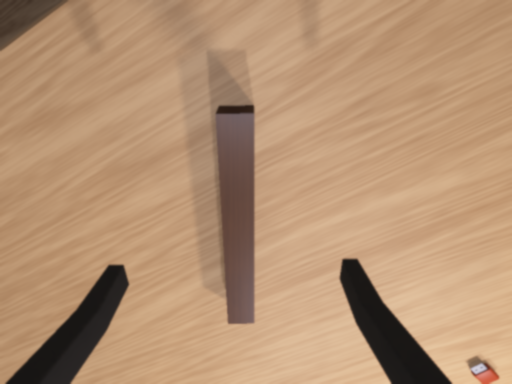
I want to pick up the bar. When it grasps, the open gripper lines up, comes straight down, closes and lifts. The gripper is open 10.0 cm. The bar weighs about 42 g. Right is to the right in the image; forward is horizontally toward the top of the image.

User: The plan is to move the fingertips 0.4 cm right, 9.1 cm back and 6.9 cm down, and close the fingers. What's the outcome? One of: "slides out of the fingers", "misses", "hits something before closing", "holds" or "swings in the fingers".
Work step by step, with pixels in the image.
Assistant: Open fingertips: (184, 300) and (307, 297)
Their height above the table: 0.3 cm
Way in: clear.
The fingers overlap it by 1.8 cm from their tips.
Width at the pads: 1.9 cm
Once gripped, the pads press on it head-on.
Weight: about 42 g
Center of mass: (239, 229), 7.6 cm horizontally from the middle of where it's gripped
The pads can hold that.
Answer: holds

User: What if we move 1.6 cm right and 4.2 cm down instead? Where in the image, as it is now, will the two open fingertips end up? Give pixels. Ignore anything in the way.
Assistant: (179, 224) and (348, 220)
